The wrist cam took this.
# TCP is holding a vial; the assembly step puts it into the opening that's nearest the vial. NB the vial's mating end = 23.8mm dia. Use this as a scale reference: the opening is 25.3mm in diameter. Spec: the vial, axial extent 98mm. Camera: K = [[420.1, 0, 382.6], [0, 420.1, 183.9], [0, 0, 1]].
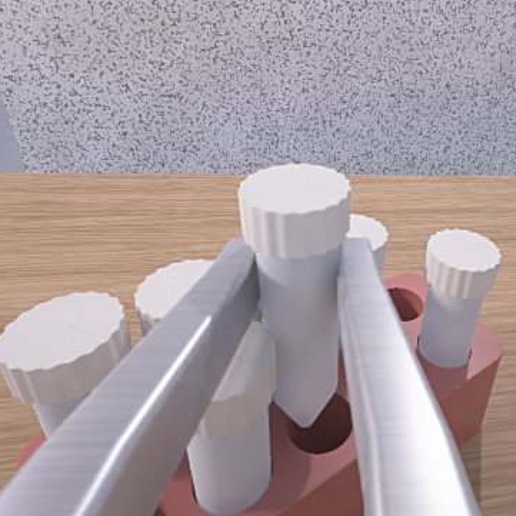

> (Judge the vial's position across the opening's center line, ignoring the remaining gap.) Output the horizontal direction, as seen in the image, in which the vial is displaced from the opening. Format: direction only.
left

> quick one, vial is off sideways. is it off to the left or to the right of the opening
to the left

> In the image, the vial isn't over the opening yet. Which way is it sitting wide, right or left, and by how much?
Left, 6 mm

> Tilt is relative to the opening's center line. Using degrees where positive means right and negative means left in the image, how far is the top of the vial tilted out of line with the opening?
-2°
